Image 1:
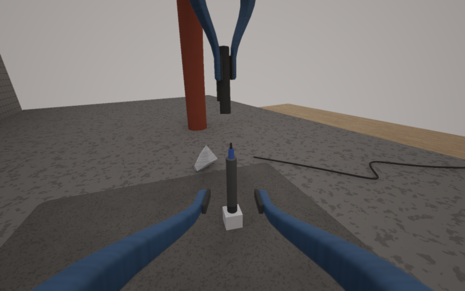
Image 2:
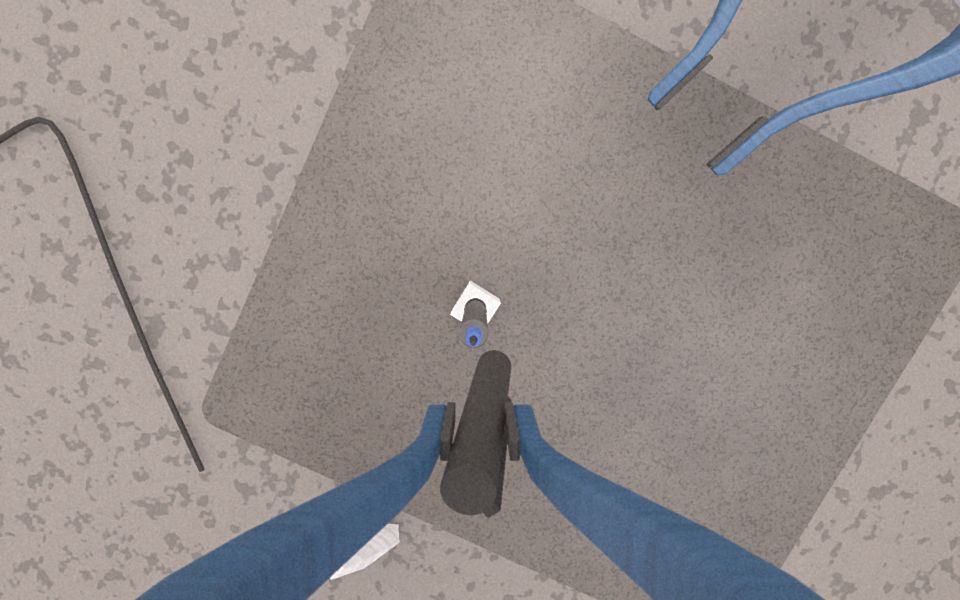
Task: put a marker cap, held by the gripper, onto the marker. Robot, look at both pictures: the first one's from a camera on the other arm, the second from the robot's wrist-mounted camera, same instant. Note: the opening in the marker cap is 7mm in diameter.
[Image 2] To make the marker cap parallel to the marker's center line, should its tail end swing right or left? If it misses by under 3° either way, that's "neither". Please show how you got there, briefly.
Leading end at [494, 365]
50 mm back along its center line: [472, 468]
If it were straight, that would be at [502, 438]
The difference has a component of 29.7 px left
At about 5.4 px/mm, that's 29.7 / 5.4 = 5.5 mm
Its tail end leans asin(5.5 / 50) = 6° that way, so its leading end points right
Answer: right
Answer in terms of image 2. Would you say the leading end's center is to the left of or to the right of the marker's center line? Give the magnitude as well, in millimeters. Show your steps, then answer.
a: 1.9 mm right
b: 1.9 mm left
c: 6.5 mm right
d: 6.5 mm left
Leading end at [494, 365], marker at [473, 343]
Gap along the axis ≈ 30.3 mm
Pushed straight on, it lands at [491, 342]
Its miss has a component of 18.5 px right
Scale that way ≈ 2.84 px/mm
Offset = 18.5 / 2.84 = 6.5 mm
Answer: c
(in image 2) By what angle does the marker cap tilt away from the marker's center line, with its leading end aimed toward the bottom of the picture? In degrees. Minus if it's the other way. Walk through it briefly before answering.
Leading end at [494, 365]
50 mm back along its center line: [472, 468]
If it were straight, that would be at [502, 438]
The difference has a component of 30.8 px toward the bottom of the picture
At about 5.12 px/mm, that's 30.8 / 5.12 = 6.0 mm
Its tail end leans asin(6.0 / 50) = 7° that way, so its leading end points toward the top of the picture
Answer: -7
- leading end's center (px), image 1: [225, 113]
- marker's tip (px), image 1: [230, 142]
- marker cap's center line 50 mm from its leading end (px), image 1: [223, 55]
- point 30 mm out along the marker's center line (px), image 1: [230, 113]
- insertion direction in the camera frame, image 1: [0.02, 0.93, 0.36]
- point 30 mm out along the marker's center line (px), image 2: [471, 366]
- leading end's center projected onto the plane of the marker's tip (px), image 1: [226, 144]
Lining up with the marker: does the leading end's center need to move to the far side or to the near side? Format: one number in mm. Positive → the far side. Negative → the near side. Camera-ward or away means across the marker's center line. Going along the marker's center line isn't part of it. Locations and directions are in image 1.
4.7
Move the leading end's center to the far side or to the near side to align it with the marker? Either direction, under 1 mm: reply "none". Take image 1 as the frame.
far side
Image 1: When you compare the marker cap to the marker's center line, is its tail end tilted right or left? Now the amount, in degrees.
0°
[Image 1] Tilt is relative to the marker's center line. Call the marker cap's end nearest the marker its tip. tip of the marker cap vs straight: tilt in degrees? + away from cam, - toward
-9°
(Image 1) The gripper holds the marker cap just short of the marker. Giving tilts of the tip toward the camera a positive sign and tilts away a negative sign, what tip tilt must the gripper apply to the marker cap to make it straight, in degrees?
-9°
